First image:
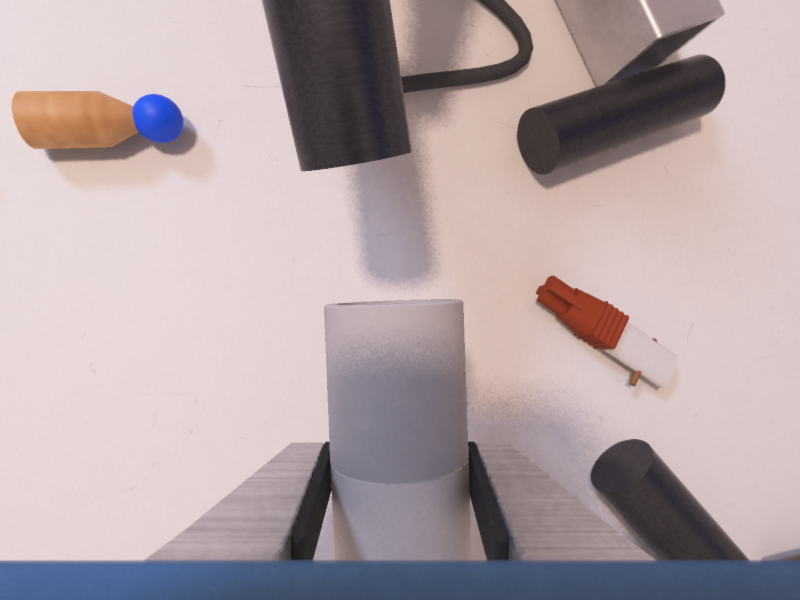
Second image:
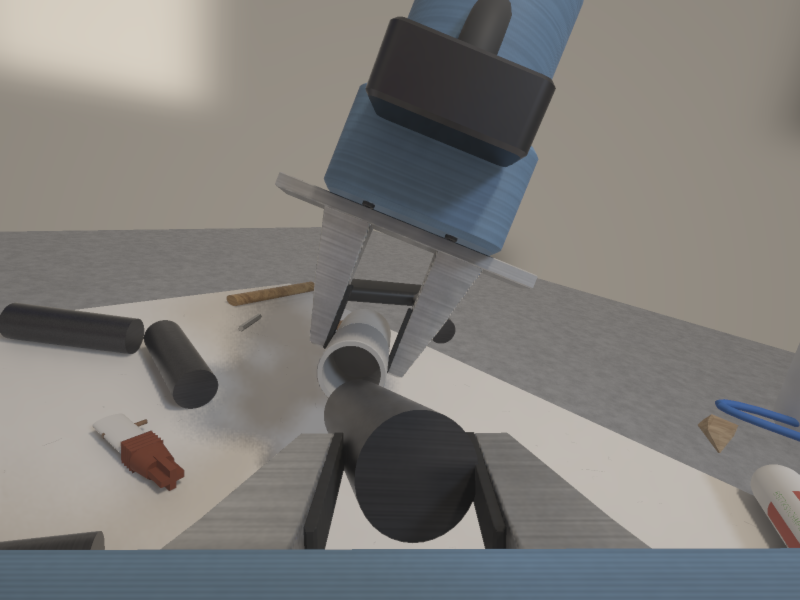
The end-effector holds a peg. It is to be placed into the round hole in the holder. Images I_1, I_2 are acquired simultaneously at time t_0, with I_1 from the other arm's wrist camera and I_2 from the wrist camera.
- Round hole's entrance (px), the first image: [393, 301]
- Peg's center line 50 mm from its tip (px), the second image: [393, 449]
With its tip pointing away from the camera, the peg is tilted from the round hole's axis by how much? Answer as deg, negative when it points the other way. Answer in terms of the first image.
19
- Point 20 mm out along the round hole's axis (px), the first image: [389, 193]
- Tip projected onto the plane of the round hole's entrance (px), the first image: [361, 302]
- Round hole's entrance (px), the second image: [351, 374]
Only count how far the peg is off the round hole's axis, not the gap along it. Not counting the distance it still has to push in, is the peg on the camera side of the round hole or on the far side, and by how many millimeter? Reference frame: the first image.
On the far side, 2.0 mm.
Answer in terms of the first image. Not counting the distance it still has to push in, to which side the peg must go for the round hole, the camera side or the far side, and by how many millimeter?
To the camera side, 2.0 mm.
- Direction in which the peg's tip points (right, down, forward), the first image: [0.16, 0.92, 0.35]
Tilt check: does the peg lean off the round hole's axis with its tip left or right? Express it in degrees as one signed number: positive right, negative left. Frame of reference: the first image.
8
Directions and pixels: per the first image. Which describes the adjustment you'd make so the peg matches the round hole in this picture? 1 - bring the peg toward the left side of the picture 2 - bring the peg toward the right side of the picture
2
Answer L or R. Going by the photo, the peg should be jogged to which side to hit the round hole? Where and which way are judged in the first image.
R
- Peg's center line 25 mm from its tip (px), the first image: [328, 8]
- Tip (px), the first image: [356, 160]
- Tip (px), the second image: [358, 414]
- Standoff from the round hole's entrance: 26.7 mm
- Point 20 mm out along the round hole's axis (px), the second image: [344, 394]
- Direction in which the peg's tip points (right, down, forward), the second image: [-0.23, 0.09, 0.97]
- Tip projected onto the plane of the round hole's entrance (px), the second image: [365, 384]
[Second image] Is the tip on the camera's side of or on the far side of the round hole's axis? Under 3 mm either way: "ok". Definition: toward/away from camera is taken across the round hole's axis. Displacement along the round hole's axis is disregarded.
ok
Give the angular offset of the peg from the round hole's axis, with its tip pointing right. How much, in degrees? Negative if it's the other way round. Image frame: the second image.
-9
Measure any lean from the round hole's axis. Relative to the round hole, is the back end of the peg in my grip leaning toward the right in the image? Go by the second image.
Yes
